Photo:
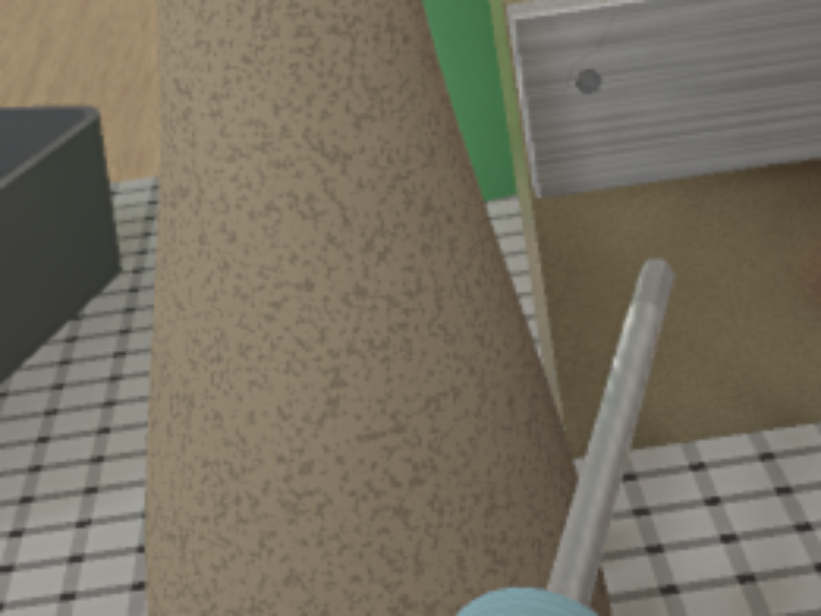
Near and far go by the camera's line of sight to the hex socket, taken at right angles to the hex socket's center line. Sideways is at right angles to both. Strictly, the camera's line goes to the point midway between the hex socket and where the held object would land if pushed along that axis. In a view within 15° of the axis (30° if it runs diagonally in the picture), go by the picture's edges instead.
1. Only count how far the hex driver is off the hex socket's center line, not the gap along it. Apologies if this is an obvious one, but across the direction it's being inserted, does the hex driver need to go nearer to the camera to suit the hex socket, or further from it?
nearer
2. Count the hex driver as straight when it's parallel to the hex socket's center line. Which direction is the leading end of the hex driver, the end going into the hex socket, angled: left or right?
right
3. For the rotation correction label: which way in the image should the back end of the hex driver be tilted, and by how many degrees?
Right, 20°
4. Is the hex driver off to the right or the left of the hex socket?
It's off to the left.
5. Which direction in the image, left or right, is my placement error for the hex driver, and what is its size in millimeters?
Left, 3.2 mm
